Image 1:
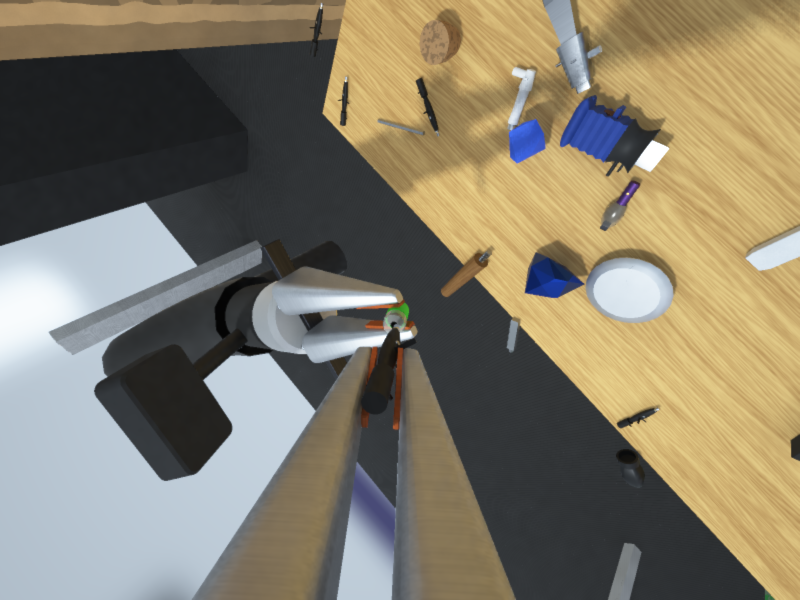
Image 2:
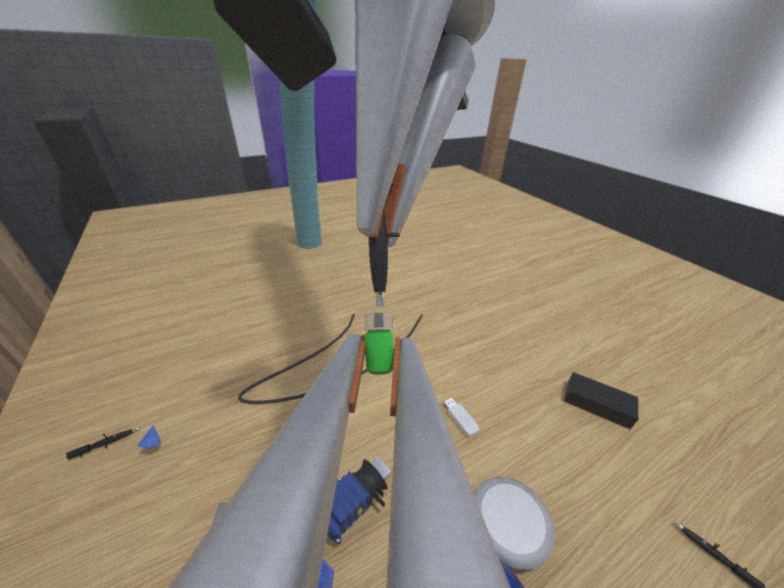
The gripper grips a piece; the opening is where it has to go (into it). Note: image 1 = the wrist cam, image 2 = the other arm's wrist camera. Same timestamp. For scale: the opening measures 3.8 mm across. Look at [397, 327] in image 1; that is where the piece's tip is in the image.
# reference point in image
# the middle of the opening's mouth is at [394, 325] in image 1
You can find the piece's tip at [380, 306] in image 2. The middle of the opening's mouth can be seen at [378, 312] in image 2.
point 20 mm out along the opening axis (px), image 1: [388, 342]
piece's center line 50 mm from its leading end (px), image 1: [380, 381]
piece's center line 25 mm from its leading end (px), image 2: [378, 246]
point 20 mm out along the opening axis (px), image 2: [376, 263]
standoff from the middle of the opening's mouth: 2.4 mm
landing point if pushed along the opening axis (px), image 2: [380, 312]
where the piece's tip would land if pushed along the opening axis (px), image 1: [397, 325]
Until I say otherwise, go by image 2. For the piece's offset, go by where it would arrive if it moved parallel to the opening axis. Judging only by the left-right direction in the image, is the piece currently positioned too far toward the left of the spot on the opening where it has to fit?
No
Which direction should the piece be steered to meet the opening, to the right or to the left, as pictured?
It should be steered to the left.
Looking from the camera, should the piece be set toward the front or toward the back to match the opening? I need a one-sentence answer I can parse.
It should be set toward the front.
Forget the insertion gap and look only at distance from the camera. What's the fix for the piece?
Move it toward the camera.
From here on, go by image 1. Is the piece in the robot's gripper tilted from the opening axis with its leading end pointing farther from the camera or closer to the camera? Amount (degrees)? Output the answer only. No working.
0.0 deg
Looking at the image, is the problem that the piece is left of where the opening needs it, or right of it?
It's right of it.
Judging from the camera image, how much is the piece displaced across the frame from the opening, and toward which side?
1.8 mm toward the right
